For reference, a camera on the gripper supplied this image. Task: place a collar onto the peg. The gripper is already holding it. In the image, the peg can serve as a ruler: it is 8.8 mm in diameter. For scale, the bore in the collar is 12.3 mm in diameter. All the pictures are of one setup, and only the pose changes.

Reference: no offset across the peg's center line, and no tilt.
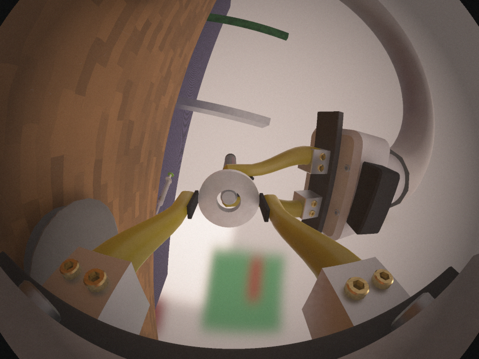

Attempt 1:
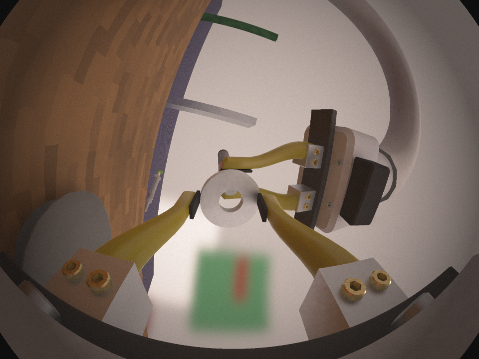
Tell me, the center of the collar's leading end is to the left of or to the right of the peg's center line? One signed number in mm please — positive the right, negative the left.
-1.3
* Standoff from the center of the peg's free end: 2.9 mm

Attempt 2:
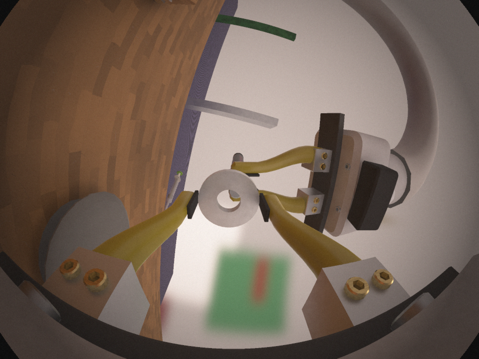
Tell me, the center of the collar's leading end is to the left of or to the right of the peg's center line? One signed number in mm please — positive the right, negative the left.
-3.6
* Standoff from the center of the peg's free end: 9.4 mm

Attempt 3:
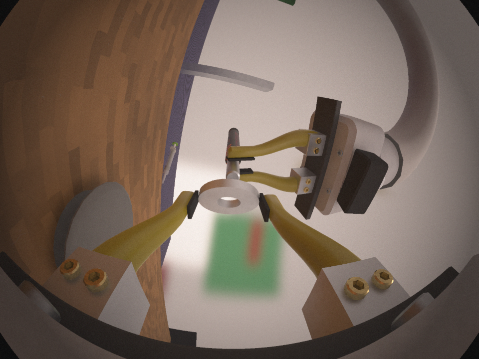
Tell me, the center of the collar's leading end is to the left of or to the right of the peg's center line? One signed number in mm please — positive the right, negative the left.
-1.9
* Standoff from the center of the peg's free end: 18.8 mm

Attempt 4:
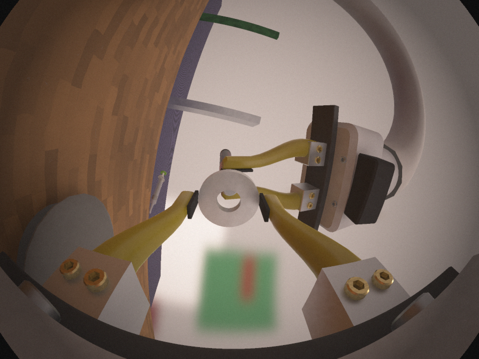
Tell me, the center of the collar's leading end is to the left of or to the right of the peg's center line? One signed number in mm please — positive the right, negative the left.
-1.2
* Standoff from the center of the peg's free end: 0.9 mm

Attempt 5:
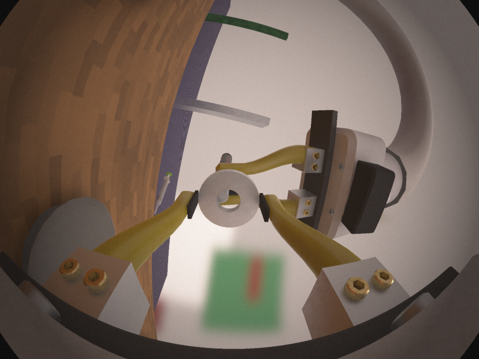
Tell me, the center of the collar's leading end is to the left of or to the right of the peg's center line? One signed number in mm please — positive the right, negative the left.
4.6
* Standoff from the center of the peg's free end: 1.4 mm

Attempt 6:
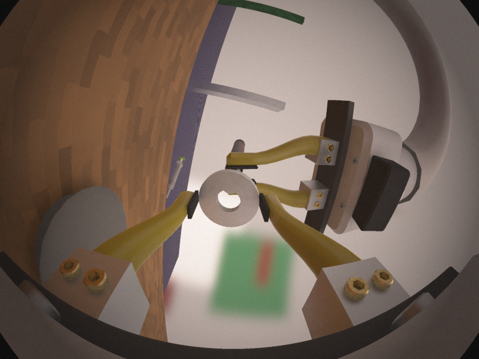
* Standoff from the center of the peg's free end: 2.4 mm

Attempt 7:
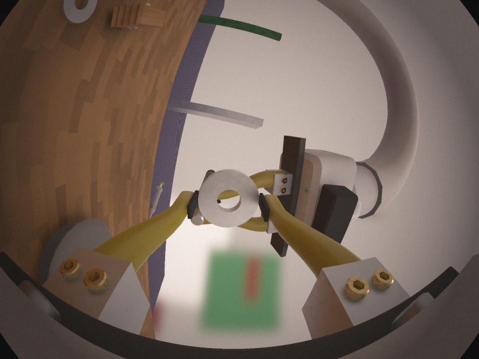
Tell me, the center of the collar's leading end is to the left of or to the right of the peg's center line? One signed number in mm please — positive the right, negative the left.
15.6
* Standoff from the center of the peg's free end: 15.0 mm
